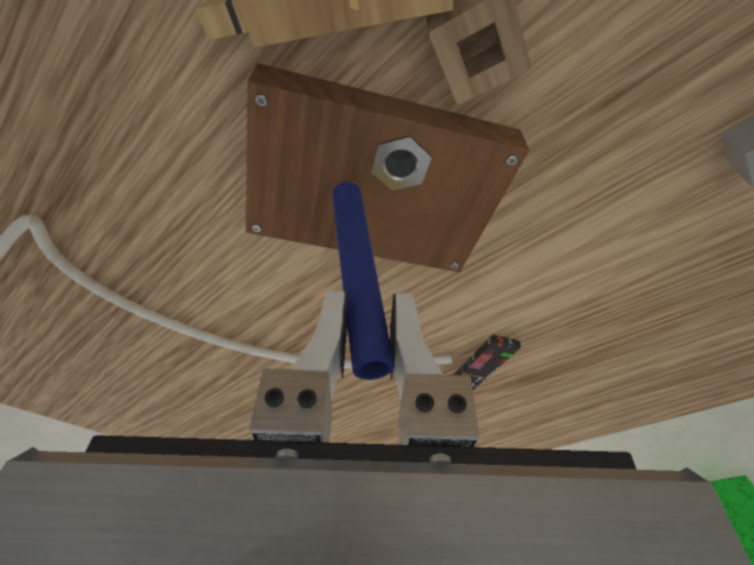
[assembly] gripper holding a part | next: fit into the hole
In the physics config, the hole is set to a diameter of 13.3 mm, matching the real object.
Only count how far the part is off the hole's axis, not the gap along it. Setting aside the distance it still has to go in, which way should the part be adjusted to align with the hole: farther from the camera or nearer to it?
Nearer
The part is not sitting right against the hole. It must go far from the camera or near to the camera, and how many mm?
Near to the camera, by 11.2 mm.
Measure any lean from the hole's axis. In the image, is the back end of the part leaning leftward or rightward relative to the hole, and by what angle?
Rightward, 9°
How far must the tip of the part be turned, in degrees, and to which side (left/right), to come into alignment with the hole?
9 degrees, right
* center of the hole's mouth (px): (400, 165)
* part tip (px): (346, 194)
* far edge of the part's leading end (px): (346, 205)
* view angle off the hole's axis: 32°
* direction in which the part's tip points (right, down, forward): [-0.14, -0.73, 0.67]
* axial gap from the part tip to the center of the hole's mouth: 6.6 mm
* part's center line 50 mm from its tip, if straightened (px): (337, 278)
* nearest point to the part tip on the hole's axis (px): (401, 174)
